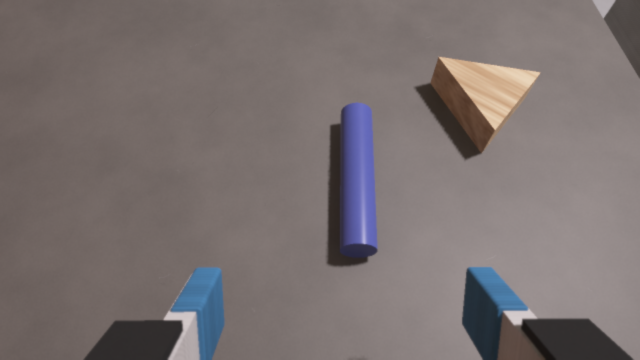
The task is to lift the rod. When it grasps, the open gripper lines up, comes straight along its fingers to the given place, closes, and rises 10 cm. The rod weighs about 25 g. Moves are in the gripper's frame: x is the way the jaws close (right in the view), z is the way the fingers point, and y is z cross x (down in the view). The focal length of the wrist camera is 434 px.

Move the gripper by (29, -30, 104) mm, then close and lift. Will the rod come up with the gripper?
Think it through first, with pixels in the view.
Open fingertips: (308, 159) and (458, 159)
Their height above the table: 12 mm
Way in: clear.
The fingers overlap it by 21 mm from their tips.
Width at the pads: 18 mm
Once gripped, the pads press on it head-on.
Weight: about 25 g
Center of mass: (357, 175)
The pads can hold that.
Answer: Yes.
